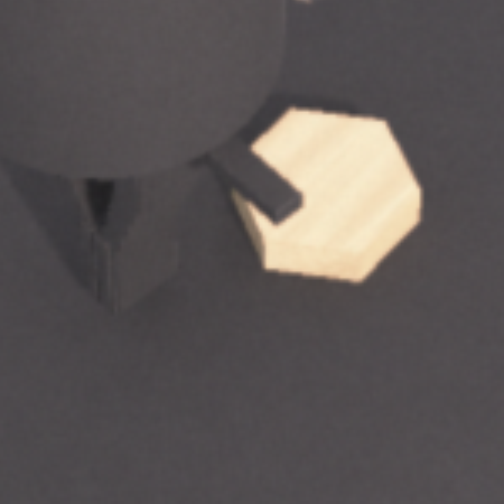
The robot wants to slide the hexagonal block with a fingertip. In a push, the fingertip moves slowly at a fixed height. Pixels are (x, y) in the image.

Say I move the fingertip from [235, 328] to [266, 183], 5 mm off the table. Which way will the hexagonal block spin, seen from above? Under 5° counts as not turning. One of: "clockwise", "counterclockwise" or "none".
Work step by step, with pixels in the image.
In the image, it goes mostly up.
The center of mass is at [325, 193]. Projected to the push's height, it's at [325, 198].
The push's line passes left of the center of mass.
Pushing up, left of the center of mass, turns it clockwise.
Answer: clockwise
